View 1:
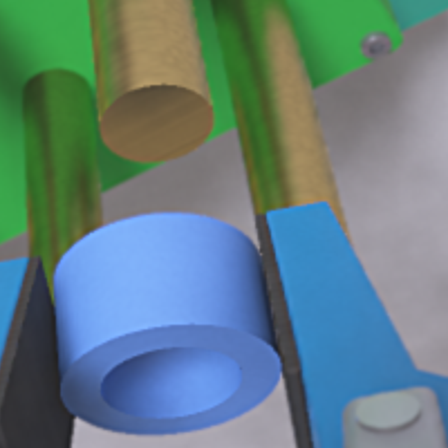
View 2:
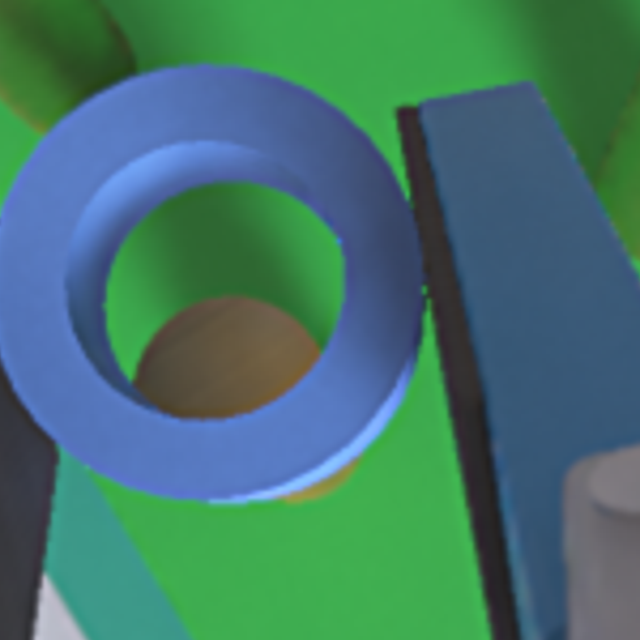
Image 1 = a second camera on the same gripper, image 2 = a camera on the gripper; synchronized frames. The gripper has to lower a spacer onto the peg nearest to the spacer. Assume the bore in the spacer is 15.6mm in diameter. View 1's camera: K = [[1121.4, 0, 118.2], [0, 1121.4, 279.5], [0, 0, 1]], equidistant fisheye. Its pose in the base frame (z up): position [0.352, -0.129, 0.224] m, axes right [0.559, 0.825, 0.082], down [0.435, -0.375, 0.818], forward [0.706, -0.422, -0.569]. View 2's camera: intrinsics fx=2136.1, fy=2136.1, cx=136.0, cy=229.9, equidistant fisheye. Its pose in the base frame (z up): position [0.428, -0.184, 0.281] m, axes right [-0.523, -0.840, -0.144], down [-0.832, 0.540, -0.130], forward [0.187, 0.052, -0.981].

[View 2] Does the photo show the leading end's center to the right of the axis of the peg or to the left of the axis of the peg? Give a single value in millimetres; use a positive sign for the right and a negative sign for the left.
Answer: 2.0
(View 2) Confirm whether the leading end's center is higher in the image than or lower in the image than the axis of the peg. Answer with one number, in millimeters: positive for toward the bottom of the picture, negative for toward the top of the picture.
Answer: -4.6
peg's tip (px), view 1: [157, 124]
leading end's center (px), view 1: [158, 276]
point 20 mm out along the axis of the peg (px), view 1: [175, 255]
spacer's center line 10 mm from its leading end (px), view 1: [167, 350]
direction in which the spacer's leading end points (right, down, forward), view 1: [-0.08, -0.82, 0.57]
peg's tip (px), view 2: [230, 396]
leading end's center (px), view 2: [229, 305]
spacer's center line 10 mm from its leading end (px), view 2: [212, 288]
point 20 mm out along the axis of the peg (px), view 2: [197, 378]
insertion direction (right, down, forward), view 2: [0.14, 0.13, 0.98]
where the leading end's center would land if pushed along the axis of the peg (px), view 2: [257, 331]
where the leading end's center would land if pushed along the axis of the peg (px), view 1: [142, 150]
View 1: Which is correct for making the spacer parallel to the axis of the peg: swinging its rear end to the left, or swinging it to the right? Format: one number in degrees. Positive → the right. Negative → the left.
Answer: 0
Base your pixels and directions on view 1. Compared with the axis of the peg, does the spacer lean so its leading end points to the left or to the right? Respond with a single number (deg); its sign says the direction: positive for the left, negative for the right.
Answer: 0
